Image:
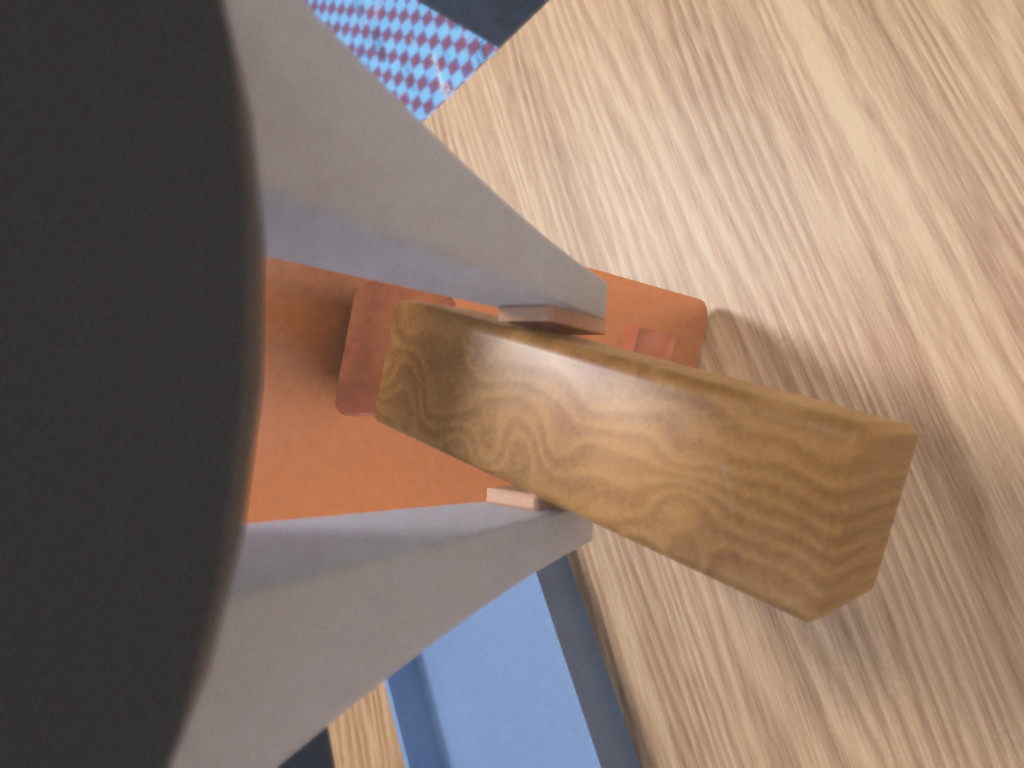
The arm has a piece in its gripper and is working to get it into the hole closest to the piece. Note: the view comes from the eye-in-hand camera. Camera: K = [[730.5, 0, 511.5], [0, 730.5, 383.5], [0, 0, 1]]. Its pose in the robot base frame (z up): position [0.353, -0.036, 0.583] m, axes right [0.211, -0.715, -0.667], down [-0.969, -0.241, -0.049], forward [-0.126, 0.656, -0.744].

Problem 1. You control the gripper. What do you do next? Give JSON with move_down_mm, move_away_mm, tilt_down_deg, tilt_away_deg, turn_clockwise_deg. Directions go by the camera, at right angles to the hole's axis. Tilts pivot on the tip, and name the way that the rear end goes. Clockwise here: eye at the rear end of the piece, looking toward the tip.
{"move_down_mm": 0.0, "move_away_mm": -0.1, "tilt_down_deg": 0, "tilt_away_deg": 0, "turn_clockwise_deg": 0}
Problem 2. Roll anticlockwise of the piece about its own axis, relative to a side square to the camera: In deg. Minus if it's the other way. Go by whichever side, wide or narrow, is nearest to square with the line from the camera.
11
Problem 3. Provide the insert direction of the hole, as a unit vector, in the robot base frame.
[0.00, 1.00, 0.00]
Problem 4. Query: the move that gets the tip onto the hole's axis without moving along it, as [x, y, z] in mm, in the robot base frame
[0.0, 0.0, 0.1]
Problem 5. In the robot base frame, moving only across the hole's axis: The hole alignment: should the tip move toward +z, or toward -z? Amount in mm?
0 mm
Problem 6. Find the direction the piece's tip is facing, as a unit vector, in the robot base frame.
[0.00, 1.00, 0.00]
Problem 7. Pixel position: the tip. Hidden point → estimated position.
[429, 364]
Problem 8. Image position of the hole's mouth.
[399, 353]
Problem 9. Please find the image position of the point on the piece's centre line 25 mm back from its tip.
[529, 399]
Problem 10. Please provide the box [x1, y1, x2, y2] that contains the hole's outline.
[331, 278, 459, 417]
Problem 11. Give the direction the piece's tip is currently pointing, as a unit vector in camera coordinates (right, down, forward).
[-0.72, -0.24, 0.65]
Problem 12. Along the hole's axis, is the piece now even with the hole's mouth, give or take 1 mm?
no
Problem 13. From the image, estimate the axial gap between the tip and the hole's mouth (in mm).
9
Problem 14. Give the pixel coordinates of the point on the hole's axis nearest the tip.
[428, 363]
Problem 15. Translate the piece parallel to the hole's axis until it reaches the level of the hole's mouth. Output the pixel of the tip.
[400, 353]
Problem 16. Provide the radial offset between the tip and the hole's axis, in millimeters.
0
